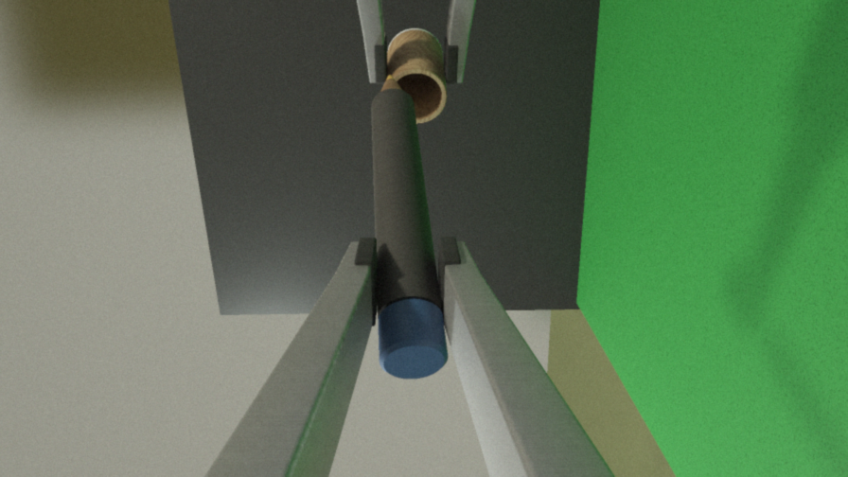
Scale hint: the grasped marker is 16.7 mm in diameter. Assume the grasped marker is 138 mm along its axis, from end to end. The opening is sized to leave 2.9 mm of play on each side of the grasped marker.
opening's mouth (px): (416, 97)
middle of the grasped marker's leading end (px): (390, 76)
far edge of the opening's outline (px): (415, 119)
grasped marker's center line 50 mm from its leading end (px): (396, 147)
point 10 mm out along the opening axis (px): (416, 109)
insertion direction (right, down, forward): [-0.03, -0.70, 0.72]
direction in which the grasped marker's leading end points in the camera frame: [-0.09, -0.71, 0.70]
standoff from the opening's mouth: 0.8 mm
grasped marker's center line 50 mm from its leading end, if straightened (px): (387, 145)
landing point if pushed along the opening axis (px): (390, 75)
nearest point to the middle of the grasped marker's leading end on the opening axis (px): (416, 98)
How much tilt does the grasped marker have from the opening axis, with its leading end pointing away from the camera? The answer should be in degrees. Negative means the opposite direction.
-1
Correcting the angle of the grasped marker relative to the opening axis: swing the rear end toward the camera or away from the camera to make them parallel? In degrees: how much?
toward, 1 degree
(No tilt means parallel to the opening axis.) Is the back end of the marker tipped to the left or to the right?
right
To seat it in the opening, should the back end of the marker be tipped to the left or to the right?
left
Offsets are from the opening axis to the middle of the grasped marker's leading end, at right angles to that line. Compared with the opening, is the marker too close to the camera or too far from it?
Too close
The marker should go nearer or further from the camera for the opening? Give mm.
Further, 9.8 mm.
